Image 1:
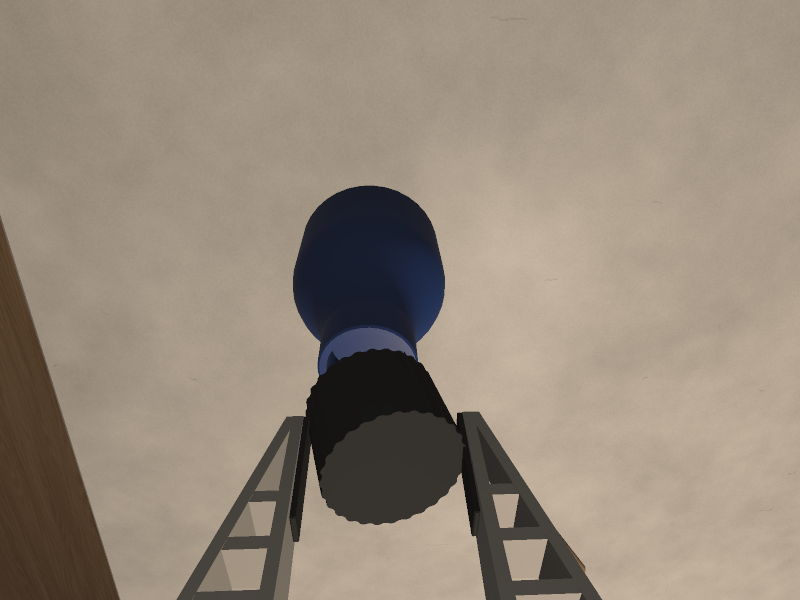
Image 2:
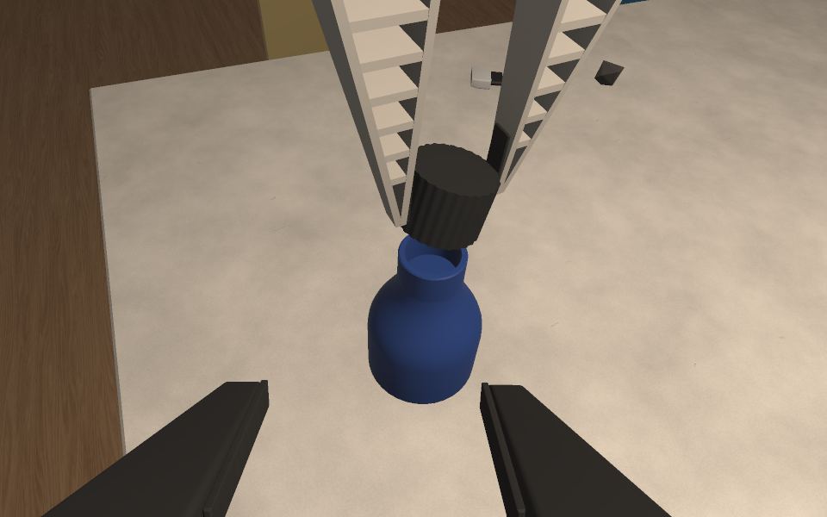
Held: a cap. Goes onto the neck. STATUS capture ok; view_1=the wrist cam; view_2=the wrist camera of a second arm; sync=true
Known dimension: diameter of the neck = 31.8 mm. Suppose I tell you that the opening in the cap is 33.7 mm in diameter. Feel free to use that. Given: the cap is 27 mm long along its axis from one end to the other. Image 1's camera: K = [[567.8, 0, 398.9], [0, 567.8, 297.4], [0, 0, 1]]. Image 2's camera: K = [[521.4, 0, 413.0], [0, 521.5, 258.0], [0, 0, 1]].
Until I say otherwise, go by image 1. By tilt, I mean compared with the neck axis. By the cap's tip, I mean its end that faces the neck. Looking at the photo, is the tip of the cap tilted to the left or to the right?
To the left.

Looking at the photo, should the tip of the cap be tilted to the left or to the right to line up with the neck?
To the right.

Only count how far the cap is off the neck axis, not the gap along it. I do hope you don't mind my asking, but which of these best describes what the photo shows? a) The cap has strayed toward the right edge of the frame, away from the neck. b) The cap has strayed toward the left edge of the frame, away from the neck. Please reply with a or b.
a

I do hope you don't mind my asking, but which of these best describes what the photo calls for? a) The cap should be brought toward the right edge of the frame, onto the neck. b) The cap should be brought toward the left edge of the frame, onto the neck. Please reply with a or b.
b

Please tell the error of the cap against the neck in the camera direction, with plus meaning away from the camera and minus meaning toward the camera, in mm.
-1.2 mm

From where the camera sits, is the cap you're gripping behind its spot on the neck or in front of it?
In front

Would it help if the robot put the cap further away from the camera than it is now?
Yes
